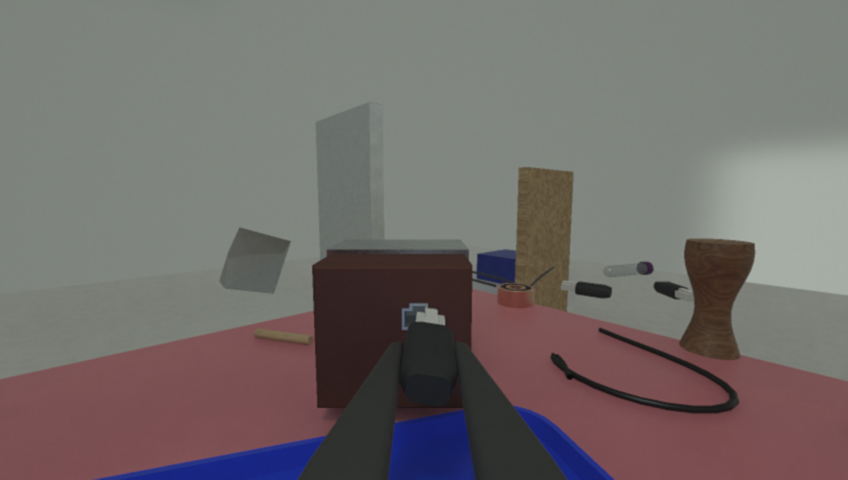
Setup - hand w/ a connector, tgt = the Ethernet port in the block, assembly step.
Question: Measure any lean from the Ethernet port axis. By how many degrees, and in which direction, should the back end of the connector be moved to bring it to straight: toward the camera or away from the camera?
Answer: 5.1°, toward the camera
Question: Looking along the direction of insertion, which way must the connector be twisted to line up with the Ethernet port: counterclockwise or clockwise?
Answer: counterclockwise
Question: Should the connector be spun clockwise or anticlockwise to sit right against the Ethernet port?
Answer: anticlockwise
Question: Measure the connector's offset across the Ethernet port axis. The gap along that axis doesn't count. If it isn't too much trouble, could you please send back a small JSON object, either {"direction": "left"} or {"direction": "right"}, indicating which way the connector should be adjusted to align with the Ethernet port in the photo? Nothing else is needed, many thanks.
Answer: {"direction": "left"}
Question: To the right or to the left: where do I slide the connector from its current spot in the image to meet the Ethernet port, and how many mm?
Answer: To the left, 4.6 mm
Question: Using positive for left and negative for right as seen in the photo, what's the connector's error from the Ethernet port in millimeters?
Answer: -4.6 mm
